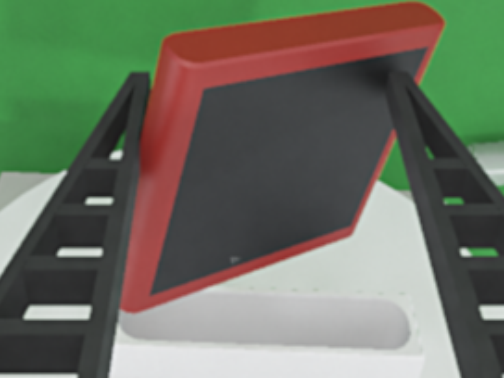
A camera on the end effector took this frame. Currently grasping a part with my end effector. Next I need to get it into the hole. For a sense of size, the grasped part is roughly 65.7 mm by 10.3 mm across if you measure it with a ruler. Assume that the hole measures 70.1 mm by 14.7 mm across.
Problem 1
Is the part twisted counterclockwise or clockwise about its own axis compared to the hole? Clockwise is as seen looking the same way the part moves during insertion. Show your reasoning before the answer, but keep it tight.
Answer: Across its leading end, its midline runs from x=231, y=242 to x=252, y=271
Matched to the hole, that would run from x=241, y=241 to x=242, y=272
So it's rolled about 32° counterclockwise
Answer: counterclockwise

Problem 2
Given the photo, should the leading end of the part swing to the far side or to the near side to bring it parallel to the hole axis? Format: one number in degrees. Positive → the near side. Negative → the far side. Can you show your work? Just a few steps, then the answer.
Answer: If it were straight, the part would be seen about 42° from end-on
It's seen about 43° from end-on
Its tail end leans 43 - 42 = 1° to the far side, so its leading end points to the near side
Answer: -1

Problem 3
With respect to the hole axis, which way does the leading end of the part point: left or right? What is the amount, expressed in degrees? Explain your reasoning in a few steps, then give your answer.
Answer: Leading end at x=241, y=256
50 mm back along its center line: x=300, y=85
If it were straight, that would be at x=259, y=81
The difference has a component of 41.1 px right
At about 5.07 px/mm, that's 41.1 / 5.07 = 8.1 mm
Its tail end leans asin(8.1 / 50) = 9° that way, so its leading end points left
Answer: 9° left

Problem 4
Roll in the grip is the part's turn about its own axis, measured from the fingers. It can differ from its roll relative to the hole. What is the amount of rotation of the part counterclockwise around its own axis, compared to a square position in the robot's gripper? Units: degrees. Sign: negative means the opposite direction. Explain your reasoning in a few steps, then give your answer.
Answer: Across its leading end, its midline runs from x=231, y=242 to x=252, y=271
Square in the fingers, that would run from x=241, y=241 to x=242, y=272
So it's rolled about 32° counterclockwise
Answer: 32

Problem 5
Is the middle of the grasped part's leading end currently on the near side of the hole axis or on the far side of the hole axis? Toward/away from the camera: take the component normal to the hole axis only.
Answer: far side

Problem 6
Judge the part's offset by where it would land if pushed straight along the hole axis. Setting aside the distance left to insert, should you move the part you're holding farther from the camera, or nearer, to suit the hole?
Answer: Nearer

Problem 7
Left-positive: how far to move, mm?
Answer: -7.0 mm

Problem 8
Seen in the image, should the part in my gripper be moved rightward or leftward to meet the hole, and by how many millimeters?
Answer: Rightward, 7.0 mm
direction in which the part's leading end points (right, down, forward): [-0.23, 0.84, 0.50]
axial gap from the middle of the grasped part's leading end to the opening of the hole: 17.7 mm
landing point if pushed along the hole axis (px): x=236, y=307
